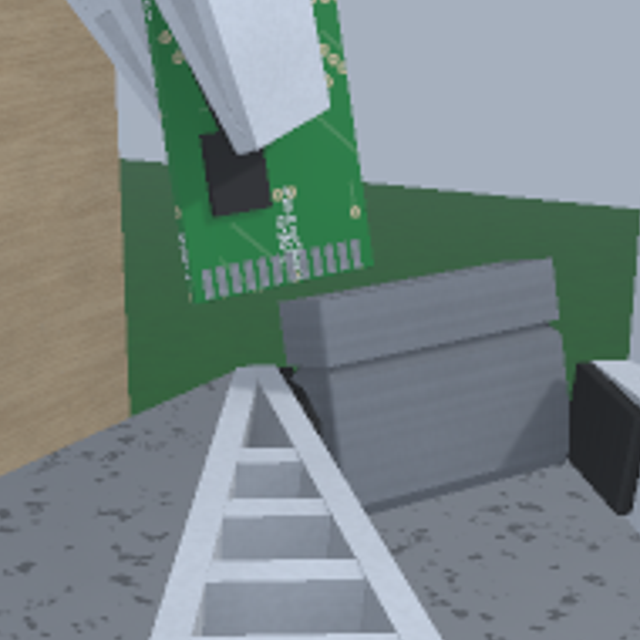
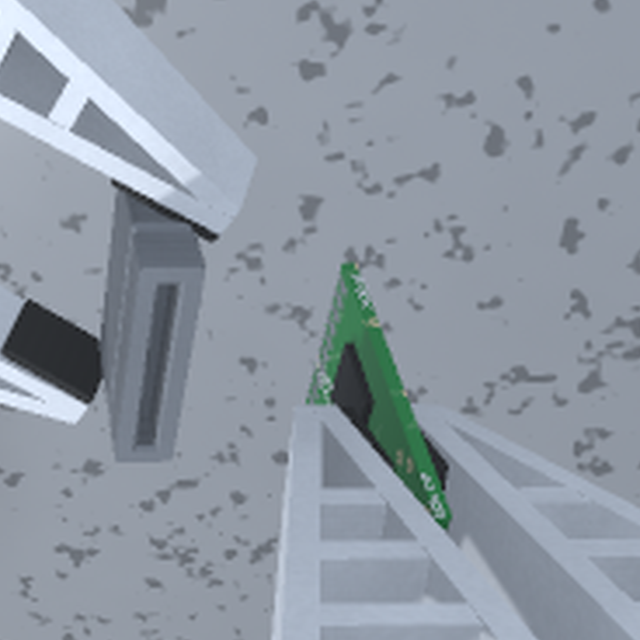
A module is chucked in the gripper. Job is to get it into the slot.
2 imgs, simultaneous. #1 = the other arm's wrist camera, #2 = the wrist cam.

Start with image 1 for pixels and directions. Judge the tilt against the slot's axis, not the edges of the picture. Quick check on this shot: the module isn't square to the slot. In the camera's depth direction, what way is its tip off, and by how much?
Away from the camera, 2.0°

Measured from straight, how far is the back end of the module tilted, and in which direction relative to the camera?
2.0°, toward the camera

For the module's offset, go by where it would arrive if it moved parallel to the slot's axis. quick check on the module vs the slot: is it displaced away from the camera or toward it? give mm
away from the camera, 13.7 mm
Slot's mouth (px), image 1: (418, 279)
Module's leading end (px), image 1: (284, 285)
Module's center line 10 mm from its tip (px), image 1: (272, 206)
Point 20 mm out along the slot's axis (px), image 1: (395, 101)
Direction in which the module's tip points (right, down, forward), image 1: [0.17, 0.98, 0.10]
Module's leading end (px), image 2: (325, 349)
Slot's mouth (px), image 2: (157, 371)
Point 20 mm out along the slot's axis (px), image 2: (179, 491)
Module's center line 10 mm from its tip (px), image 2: (343, 403)
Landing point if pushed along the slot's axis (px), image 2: (324, 345)
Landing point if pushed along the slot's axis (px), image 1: (285, 289)
